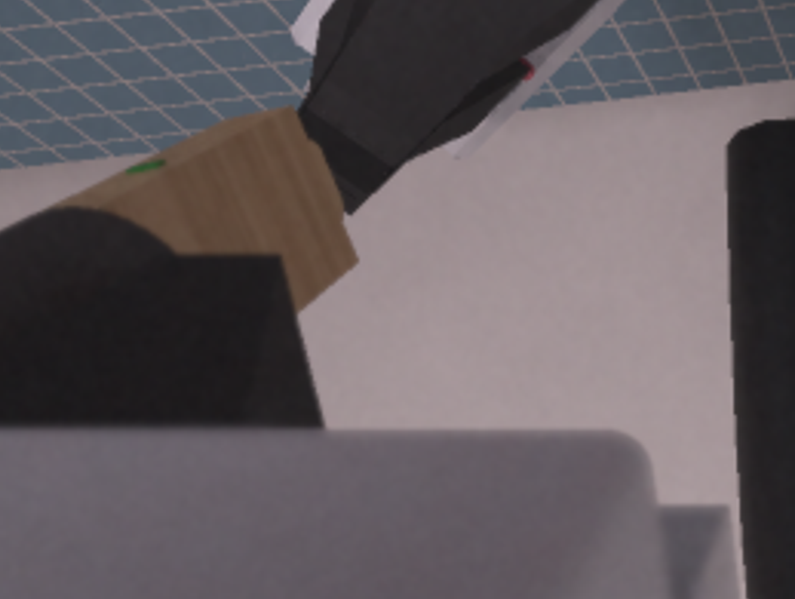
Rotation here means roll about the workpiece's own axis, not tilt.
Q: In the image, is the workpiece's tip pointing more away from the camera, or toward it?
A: away
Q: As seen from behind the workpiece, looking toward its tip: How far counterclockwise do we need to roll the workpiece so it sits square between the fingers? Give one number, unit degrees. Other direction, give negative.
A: -11
